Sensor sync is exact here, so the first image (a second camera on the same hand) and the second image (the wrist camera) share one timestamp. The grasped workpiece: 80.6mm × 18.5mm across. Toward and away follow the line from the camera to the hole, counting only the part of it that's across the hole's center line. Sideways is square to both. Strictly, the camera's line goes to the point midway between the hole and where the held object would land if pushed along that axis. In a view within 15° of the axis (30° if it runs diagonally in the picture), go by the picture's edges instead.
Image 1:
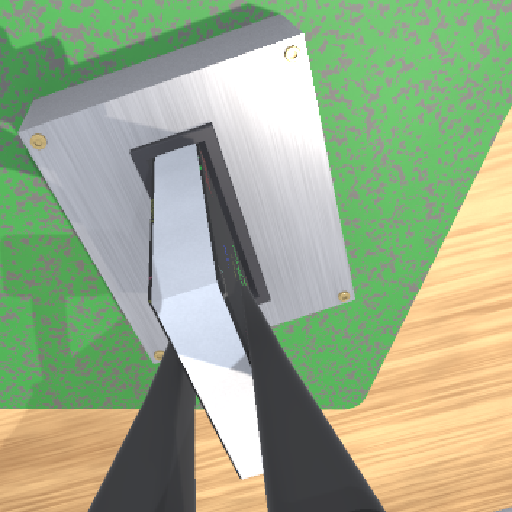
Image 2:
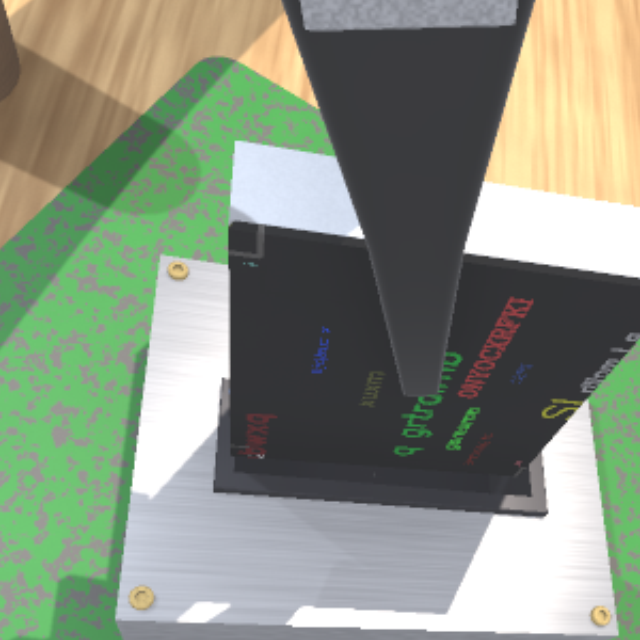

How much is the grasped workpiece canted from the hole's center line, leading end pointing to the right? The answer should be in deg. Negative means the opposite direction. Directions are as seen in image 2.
+1.6
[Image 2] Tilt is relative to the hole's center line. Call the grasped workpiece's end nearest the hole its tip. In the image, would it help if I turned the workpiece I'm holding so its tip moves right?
No
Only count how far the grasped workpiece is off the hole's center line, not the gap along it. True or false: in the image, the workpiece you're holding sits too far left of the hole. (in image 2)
True
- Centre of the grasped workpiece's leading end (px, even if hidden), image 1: [207, 234]
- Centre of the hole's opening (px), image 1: [209, 236]
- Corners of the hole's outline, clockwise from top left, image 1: [146, 160], [204, 140], [259, 297], [212, 312]
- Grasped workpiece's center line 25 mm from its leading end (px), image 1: [212, 268]
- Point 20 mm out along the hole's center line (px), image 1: [214, 263]
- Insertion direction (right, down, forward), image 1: [-0.15, -0.57, 0.81]
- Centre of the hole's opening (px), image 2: [390, 447]
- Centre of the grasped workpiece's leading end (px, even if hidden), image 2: [380, 438]
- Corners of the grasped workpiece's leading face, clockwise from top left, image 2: [236, 399], [511, 424], [515, 475], [232, 454]
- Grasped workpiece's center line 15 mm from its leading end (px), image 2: [390, 413]
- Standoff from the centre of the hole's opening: 4 mm
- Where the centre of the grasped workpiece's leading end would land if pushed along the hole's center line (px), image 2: [376, 445]
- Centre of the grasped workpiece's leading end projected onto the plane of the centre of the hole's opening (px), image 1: [206, 228]
